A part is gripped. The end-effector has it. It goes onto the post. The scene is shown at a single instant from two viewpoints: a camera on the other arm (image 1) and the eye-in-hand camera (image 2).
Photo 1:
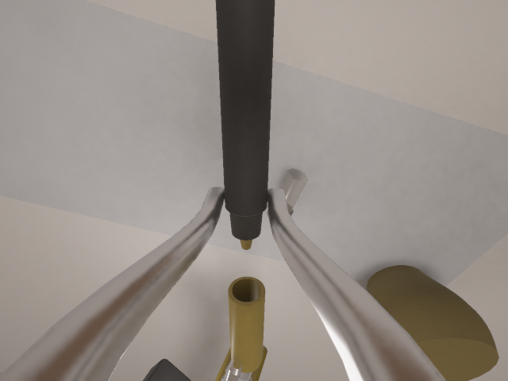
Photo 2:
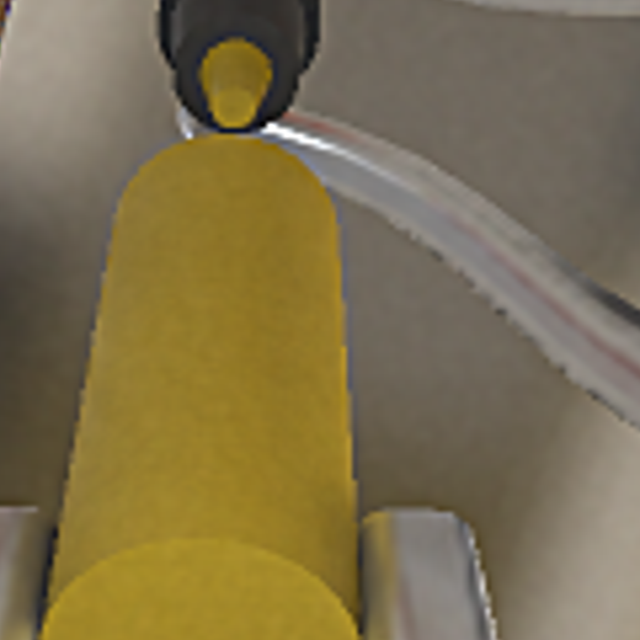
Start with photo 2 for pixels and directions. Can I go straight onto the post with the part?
Yes. It's lined up and straight, so guide it straight on.
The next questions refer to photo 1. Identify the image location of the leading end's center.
[246, 289]
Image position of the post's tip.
[246, 246]
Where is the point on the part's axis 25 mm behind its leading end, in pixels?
[246, 324]
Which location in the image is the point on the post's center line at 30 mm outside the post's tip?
[246, 295]
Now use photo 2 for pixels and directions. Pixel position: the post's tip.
[233, 108]
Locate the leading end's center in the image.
[225, 237]
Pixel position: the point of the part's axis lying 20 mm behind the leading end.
[218, 366]
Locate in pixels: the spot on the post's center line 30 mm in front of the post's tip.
[223, 259]
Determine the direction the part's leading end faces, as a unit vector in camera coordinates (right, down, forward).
[0.03, -0.58, 0.81]
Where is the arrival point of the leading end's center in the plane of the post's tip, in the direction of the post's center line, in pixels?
[234, 109]
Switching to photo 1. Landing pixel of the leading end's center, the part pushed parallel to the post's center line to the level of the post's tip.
[246, 247]
